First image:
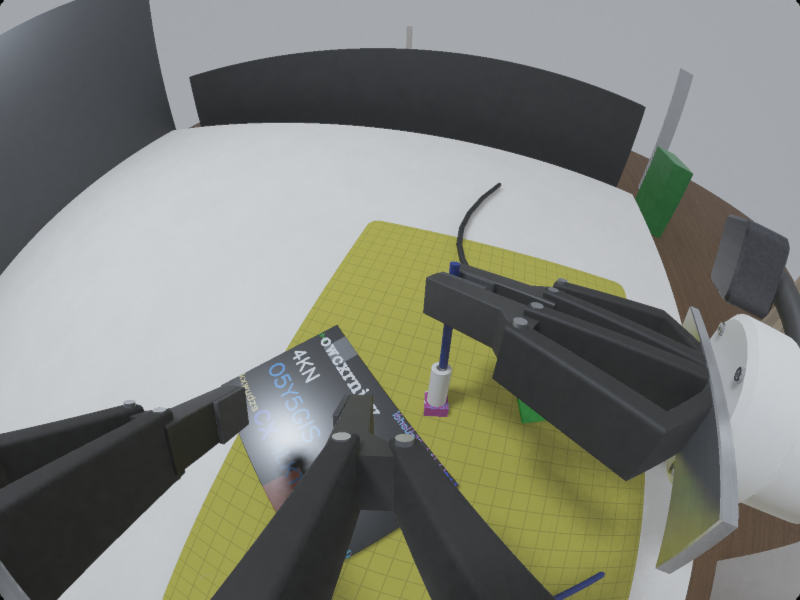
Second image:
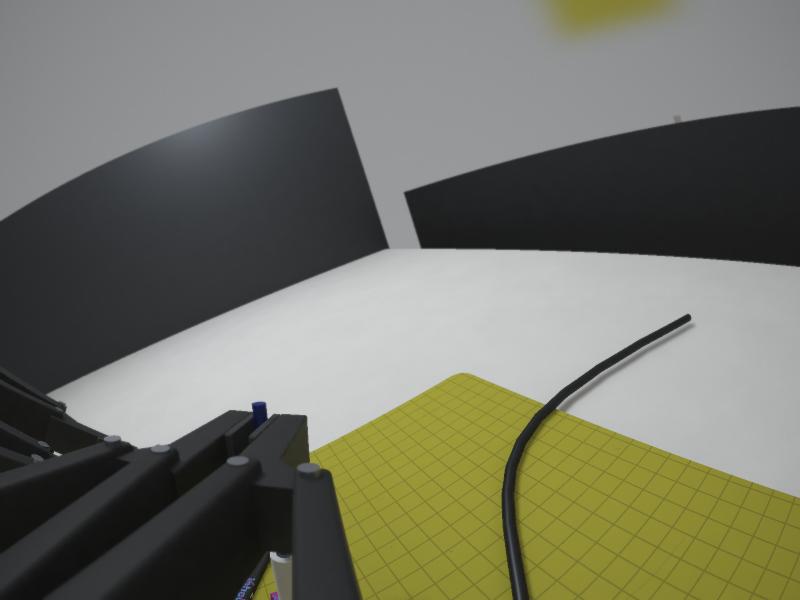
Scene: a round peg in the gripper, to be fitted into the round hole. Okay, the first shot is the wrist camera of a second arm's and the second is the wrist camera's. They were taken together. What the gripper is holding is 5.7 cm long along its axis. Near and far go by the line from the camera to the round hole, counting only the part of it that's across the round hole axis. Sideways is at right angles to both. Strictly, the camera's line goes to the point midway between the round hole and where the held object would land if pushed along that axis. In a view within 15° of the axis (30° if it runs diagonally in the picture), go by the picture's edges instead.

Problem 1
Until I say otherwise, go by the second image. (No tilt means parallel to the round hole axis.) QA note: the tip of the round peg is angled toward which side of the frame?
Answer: Right

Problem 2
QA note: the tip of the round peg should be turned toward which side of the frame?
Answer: Left
